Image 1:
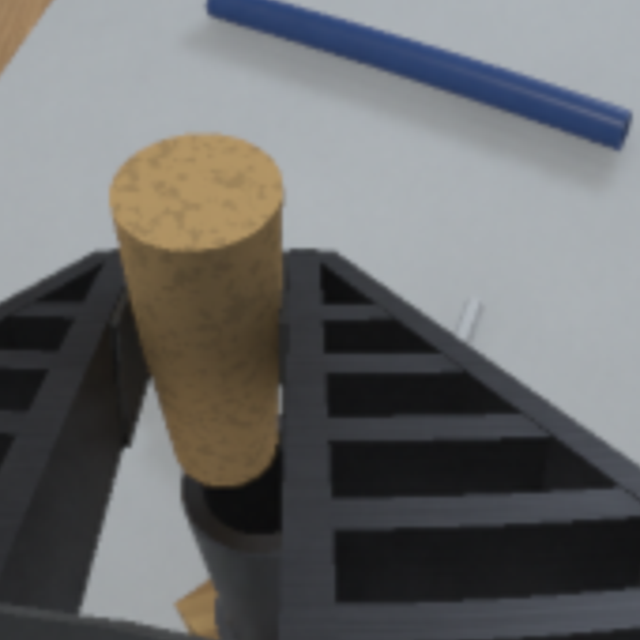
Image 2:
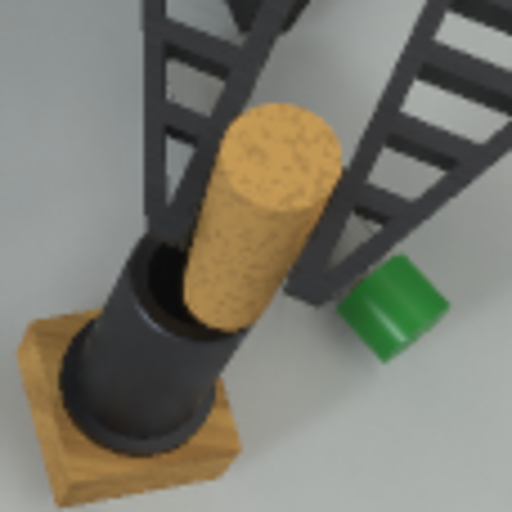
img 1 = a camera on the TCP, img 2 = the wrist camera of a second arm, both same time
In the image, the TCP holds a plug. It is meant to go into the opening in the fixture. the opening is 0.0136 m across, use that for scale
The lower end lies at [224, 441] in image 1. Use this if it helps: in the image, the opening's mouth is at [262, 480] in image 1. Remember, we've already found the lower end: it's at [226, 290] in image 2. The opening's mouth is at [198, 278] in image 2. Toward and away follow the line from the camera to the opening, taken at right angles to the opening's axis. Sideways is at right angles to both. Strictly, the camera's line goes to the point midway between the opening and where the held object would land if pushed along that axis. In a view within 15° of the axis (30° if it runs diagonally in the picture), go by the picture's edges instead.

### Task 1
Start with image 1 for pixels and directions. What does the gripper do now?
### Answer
Tilt the plug's top 4° to the left, pivoting on its lower end. Shift the plug 3.1 mm to the right and 3.1 mm toward the viewer. Then push it straight in.
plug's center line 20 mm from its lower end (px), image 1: [210, 323]
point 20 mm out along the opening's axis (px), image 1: [239, 373]
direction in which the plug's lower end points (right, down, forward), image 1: [0.00, 0.72, 0.70]
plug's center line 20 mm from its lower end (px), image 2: [255, 220]
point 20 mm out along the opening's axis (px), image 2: [236, 214]
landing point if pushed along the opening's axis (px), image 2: [217, 304]
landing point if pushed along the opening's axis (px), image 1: [230, 464]

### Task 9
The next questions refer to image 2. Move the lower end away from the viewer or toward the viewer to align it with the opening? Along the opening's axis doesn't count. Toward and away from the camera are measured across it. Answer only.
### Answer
away

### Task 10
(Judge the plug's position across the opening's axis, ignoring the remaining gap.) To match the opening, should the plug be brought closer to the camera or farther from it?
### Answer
Farther
